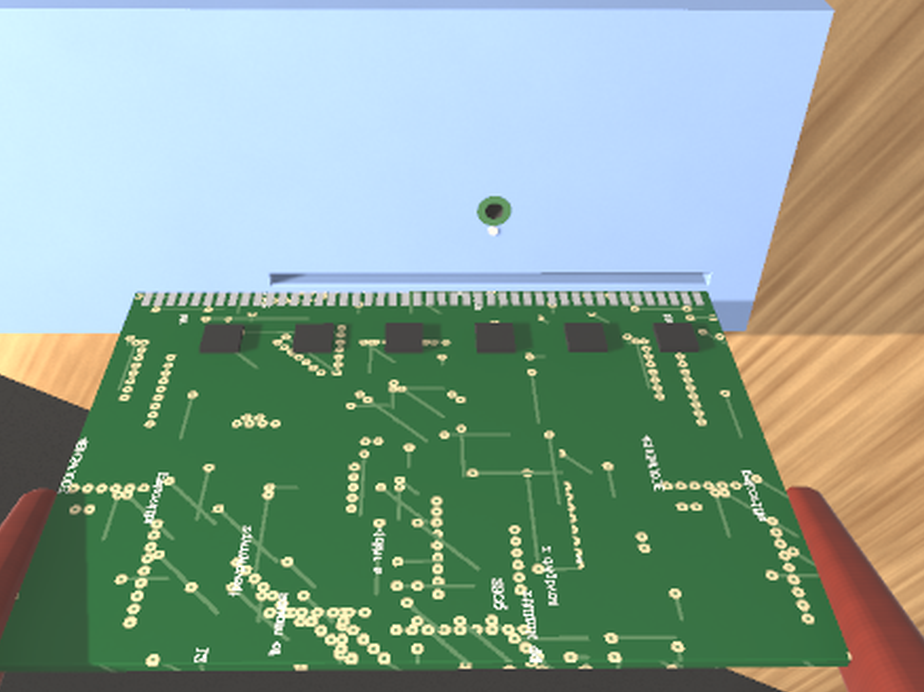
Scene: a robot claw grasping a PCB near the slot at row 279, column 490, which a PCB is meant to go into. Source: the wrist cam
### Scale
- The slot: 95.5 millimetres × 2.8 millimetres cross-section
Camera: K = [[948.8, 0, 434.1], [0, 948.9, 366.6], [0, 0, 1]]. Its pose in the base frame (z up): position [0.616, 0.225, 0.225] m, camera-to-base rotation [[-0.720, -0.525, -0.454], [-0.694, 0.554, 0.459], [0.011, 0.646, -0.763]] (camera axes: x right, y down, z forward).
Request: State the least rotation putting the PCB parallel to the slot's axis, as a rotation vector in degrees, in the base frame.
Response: [0, 0, 0]

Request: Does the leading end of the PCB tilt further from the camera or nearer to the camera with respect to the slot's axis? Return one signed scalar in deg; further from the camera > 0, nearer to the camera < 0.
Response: 0.0

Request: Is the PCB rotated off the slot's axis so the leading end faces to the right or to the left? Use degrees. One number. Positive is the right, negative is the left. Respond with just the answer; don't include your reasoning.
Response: 0.0

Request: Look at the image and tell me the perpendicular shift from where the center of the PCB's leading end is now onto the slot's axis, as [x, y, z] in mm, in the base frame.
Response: [-29.2, 9.2, 0.0]

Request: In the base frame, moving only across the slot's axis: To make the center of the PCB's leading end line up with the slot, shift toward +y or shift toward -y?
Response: +y

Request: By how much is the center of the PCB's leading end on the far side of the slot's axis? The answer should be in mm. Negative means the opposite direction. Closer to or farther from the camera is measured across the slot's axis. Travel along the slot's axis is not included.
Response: -27.8

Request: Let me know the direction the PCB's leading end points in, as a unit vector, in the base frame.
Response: [0.00, 0.00, -1.00]
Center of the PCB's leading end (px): (422, 294)
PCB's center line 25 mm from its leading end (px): (423, 395)
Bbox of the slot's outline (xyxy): [276, 274, 703, 285]
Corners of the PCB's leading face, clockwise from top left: (151, 291), (692, 290), (690, 298), (152, 299)
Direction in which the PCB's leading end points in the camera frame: [-0.01, -0.65, 0.76]
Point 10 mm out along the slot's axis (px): (493, 307)
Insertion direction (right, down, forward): [-0.01, -0.65, 0.76]
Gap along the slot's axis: 42.7 mm
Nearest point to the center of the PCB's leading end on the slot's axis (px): (503, 413)
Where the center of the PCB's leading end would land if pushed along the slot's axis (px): (422, 169)
